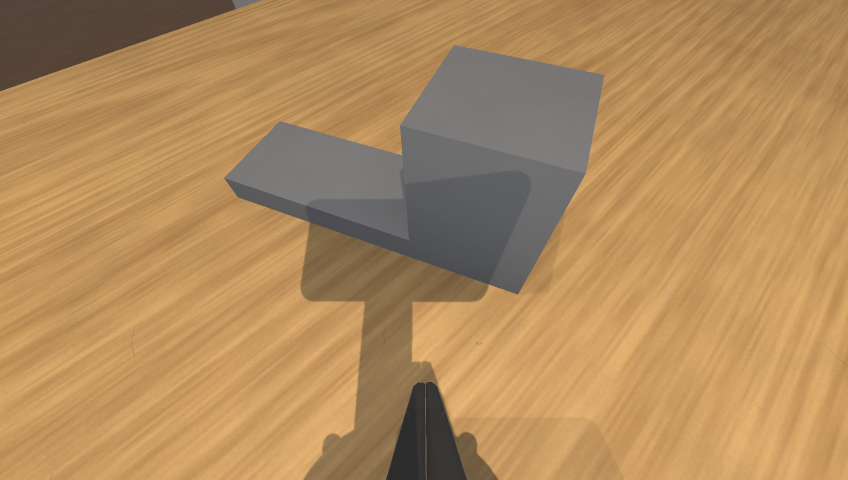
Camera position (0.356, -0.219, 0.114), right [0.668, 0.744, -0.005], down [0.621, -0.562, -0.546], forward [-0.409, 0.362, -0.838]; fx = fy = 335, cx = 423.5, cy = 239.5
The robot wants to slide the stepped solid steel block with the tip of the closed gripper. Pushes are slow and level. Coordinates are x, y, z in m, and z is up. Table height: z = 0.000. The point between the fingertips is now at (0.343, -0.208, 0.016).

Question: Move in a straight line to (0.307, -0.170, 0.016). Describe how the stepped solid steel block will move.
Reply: It slides along with almost no turn.
